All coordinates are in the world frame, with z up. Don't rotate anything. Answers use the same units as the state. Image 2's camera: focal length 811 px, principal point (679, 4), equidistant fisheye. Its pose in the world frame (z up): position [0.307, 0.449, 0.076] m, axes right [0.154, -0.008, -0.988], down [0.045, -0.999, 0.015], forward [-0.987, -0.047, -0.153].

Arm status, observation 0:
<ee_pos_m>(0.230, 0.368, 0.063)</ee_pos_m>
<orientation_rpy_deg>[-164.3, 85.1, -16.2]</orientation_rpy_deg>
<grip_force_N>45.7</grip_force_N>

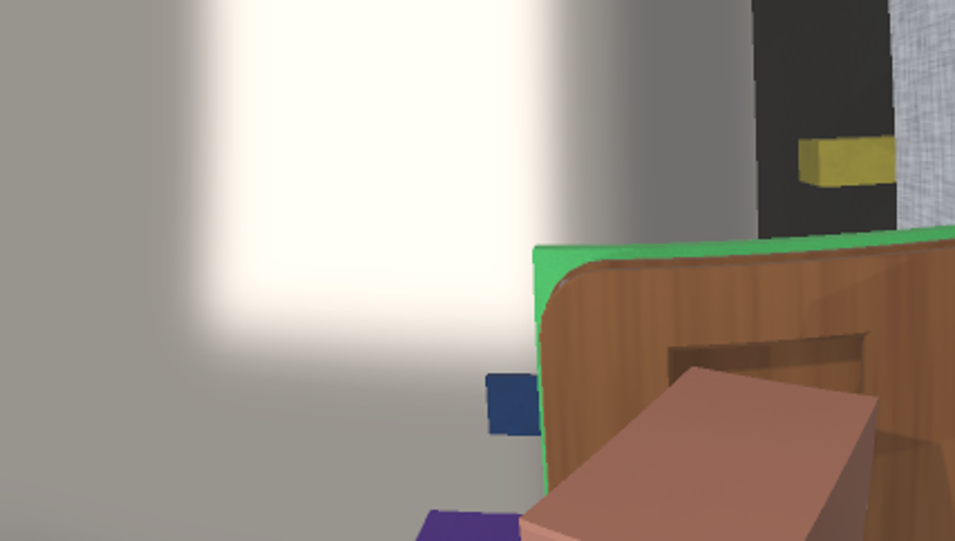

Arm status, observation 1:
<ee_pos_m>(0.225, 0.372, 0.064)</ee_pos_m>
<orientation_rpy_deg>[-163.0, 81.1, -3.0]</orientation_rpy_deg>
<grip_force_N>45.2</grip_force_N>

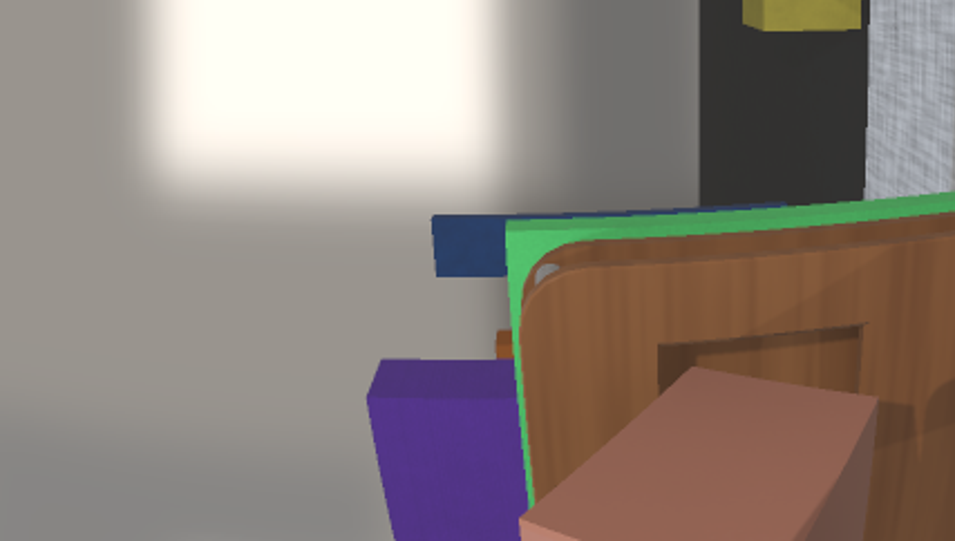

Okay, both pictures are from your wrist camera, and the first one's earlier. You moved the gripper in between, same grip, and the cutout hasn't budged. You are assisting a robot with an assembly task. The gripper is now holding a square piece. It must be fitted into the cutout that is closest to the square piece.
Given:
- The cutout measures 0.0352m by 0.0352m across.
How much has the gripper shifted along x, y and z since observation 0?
(-0.005, 0.004, 0.001)
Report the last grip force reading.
45.2 N
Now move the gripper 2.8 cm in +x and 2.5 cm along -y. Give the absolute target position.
(0.253, 0.347, 0.064)
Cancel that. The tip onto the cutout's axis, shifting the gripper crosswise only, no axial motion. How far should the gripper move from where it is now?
(0.000, 0.000, 0.000)
